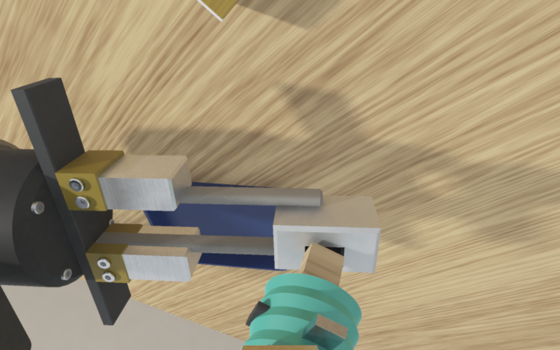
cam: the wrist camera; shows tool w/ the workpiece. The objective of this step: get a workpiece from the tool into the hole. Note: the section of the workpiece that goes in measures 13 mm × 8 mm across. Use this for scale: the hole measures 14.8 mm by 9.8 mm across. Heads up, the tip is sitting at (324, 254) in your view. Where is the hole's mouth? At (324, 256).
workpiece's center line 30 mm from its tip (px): (304, 330)
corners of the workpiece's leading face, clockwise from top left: (313, 241), (343, 256), (334, 266), (305, 252)
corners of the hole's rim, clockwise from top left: (304, 246), (344, 247), (343, 267), (304, 265)
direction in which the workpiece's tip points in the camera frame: [0.30, -0.60, 0.74]
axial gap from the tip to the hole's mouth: 1.9 mm
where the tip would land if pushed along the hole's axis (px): (324, 251)
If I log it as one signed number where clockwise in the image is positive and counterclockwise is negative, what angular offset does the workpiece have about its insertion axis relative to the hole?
23°
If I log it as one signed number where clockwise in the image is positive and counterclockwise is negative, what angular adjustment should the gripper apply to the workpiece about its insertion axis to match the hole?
-23°
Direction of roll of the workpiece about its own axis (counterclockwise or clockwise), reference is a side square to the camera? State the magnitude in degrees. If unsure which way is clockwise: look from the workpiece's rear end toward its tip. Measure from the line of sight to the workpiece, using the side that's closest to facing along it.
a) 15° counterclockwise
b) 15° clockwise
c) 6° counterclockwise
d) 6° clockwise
b
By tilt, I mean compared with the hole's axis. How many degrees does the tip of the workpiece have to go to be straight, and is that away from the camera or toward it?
10°, away from the camera
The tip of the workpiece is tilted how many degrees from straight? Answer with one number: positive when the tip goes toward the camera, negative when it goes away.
+10°
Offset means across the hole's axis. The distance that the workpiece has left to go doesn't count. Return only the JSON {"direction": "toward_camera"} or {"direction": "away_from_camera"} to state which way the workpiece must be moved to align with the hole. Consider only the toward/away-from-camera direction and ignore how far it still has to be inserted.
{"direction": "away_from_camera"}
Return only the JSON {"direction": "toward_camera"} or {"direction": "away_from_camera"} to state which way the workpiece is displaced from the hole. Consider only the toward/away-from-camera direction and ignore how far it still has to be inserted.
{"direction": "toward_camera"}
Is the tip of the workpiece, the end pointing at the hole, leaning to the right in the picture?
Yes
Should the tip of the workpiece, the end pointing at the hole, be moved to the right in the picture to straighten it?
No
